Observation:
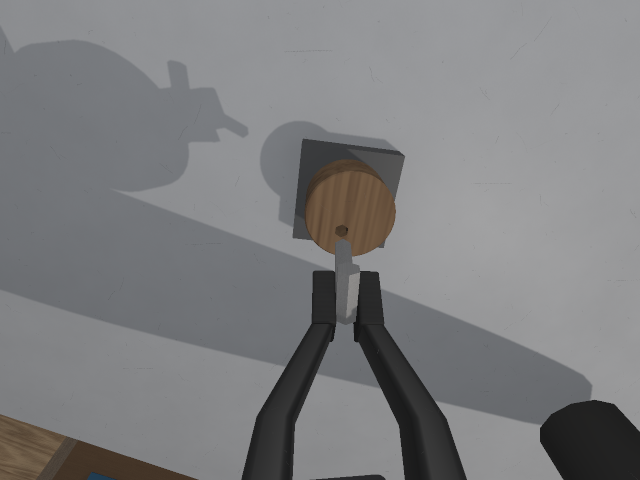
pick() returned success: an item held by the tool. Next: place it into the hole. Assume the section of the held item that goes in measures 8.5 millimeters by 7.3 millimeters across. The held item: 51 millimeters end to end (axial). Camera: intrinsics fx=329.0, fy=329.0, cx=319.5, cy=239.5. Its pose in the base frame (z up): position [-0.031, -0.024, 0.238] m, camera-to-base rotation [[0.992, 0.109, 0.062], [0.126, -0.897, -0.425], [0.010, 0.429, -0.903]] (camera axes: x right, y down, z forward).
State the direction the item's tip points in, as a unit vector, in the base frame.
[0.04, 0.03, -1.00]

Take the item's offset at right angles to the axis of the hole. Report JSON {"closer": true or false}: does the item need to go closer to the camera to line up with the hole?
{"closer": false}

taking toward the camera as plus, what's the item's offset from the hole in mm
+12 mm

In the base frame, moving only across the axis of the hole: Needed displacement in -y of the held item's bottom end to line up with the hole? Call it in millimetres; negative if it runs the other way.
11

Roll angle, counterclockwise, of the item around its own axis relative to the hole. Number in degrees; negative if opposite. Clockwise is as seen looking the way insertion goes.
6

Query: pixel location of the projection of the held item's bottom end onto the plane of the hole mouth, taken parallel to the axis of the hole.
x=337, y=213

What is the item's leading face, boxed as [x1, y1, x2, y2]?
[335, 239, 349, 252]

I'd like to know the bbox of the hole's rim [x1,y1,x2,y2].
[335, 224, 348, 237]

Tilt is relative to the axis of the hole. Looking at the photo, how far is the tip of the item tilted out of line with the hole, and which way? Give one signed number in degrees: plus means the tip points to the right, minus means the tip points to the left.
3°

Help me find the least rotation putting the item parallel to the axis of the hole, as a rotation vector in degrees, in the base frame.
[-2, 2, 0]

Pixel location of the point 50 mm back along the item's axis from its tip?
x=346, y=313

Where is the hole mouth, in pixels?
x=341, y=230

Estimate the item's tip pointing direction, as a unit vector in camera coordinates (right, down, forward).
[0.04, -0.45, 0.89]

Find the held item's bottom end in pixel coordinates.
x=342, y=246

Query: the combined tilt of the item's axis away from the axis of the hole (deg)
3 deg
